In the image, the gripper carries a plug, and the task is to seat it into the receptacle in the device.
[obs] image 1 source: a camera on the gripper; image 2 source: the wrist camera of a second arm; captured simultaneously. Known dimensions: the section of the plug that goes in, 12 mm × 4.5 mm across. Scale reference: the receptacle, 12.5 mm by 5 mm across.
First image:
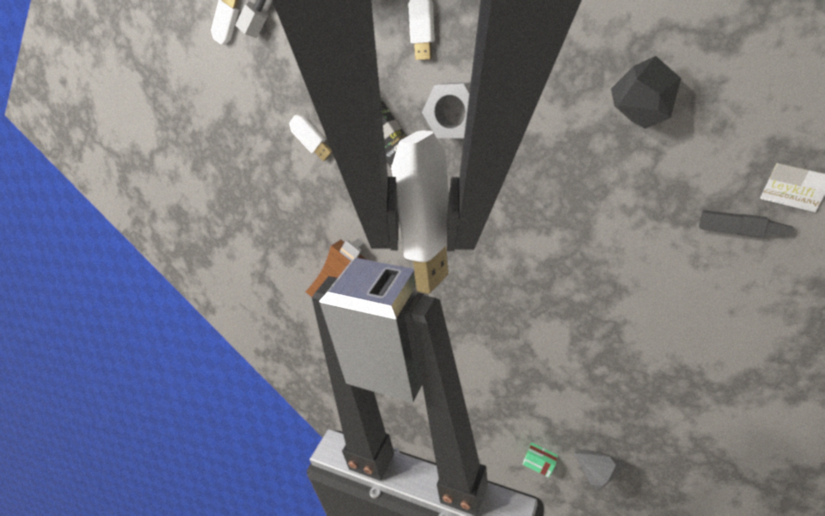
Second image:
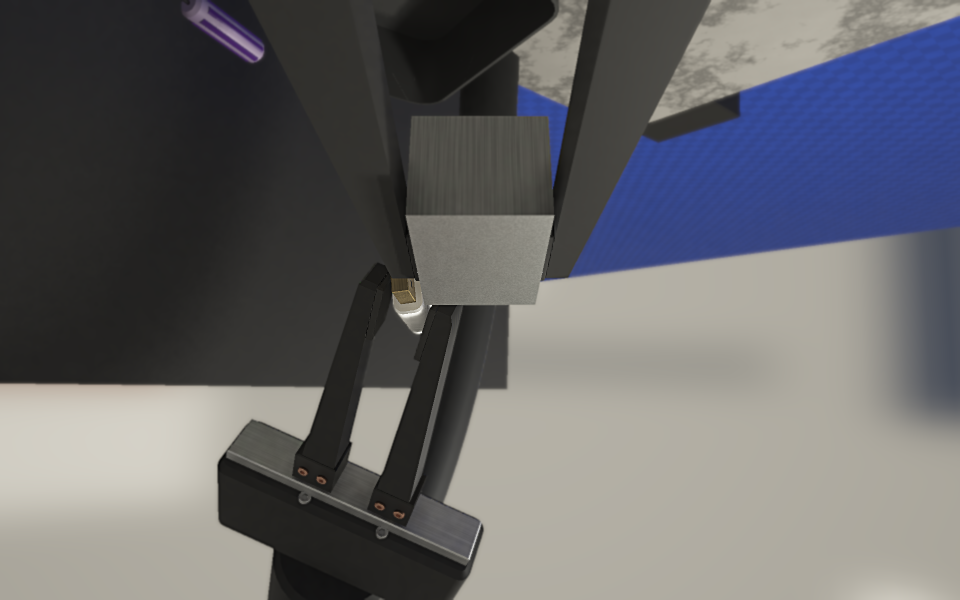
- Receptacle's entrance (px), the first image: (384, 282)
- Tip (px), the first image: (433, 282)
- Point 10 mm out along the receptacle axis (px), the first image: (378, 257)
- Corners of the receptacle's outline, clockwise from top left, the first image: (385, 268), (399, 271), (382, 296), (368, 293)
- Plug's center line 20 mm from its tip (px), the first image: (426, 222)
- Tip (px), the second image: (398, 269)
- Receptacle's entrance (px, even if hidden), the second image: (463, 266)
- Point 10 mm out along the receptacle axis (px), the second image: (464, 283)
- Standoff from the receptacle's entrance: 3.2 mm
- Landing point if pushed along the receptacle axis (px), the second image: (396, 264)
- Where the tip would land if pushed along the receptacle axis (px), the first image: (434, 290)

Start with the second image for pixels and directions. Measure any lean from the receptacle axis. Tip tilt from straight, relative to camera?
8° toward the camera.

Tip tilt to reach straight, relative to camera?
8° away from the camera.

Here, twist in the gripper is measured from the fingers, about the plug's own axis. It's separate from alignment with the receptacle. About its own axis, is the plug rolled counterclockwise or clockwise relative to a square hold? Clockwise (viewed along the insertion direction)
Clockwise

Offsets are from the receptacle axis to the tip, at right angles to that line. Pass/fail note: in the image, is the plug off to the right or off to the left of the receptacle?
Off to the left

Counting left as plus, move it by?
-16.5 mm

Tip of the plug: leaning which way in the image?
Left

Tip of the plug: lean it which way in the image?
Right

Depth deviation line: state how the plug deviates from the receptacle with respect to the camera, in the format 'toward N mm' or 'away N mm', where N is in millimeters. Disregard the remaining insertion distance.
away 3.6 mm

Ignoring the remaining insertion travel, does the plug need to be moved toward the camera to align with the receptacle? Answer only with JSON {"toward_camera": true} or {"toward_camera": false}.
{"toward_camera": true}

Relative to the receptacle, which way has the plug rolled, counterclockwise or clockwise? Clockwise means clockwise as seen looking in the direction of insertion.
Clockwise

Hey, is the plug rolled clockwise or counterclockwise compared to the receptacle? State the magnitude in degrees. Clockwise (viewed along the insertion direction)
7° clockwise

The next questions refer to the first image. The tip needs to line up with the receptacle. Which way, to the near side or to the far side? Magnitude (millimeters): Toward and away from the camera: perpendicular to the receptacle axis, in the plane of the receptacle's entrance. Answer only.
8.1 mm to the far side

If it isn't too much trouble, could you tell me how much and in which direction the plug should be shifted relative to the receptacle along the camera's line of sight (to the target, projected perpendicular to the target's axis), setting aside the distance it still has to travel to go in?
8.1 mm away from the camera
